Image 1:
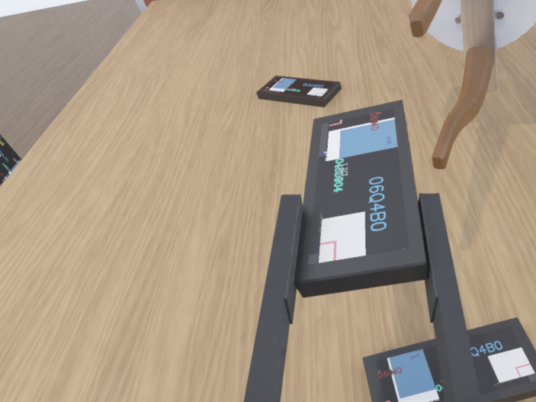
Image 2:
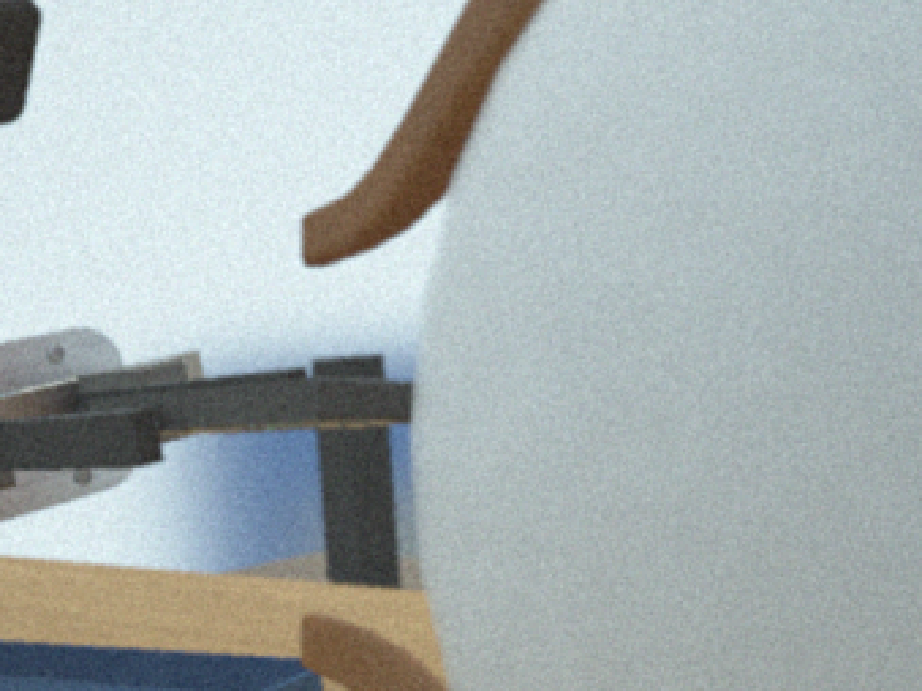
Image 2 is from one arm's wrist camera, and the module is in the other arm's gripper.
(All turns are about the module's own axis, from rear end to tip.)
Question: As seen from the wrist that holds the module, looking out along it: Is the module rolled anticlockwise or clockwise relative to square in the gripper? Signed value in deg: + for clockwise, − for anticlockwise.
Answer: -13

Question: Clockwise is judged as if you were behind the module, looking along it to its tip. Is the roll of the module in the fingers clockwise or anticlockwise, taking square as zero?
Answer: anticlockwise

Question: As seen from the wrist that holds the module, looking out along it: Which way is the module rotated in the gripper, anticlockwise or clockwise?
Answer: anticlockwise

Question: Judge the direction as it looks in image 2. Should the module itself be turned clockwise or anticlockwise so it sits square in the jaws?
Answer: anticlockwise
